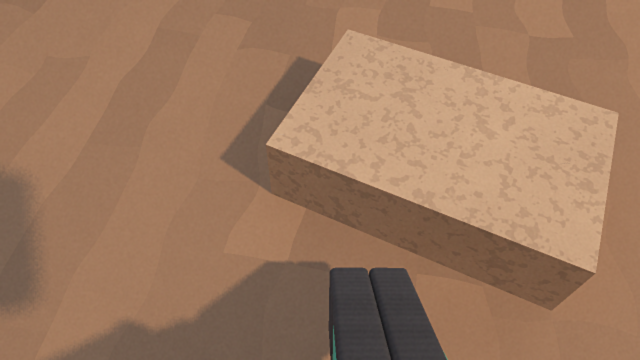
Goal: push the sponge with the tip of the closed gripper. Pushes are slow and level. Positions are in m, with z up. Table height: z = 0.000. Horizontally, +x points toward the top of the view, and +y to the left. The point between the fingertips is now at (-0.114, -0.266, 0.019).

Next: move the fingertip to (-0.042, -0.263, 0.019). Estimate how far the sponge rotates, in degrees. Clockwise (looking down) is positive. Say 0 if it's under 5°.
38

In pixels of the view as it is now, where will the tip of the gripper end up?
(346, 96)

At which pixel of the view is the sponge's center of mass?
(438, 154)

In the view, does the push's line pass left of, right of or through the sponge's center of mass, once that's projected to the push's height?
Left of it
